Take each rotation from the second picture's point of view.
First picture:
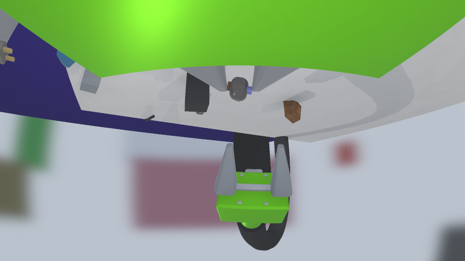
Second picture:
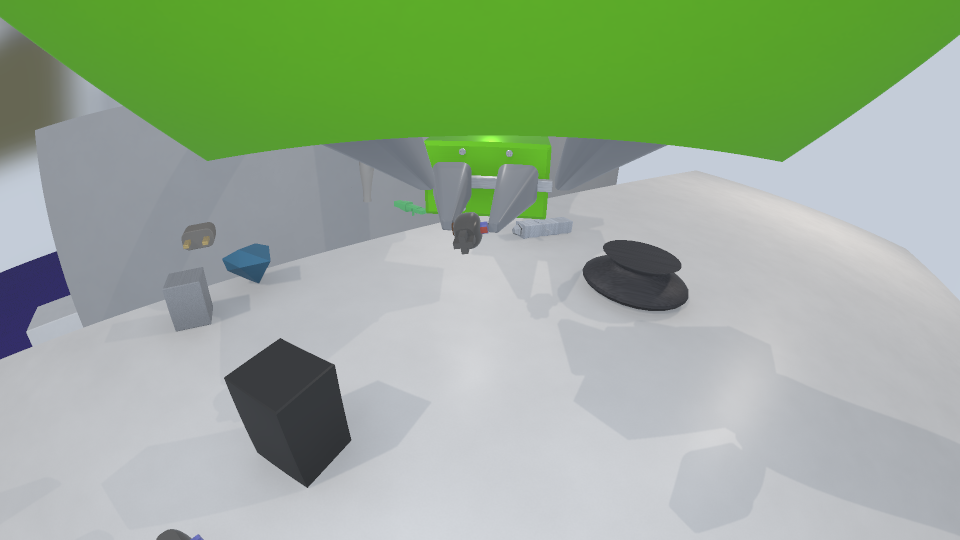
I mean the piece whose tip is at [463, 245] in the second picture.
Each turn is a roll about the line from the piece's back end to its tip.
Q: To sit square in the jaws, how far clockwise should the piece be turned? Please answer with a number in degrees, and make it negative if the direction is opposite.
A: 10
